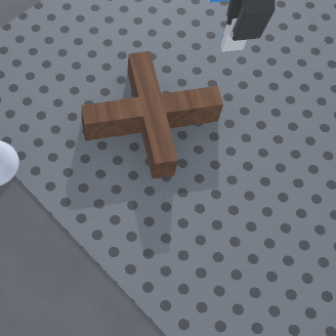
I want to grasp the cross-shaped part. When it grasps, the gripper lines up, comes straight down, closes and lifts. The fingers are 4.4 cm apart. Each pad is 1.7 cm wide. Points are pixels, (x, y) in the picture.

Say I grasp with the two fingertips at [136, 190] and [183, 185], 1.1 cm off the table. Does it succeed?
No
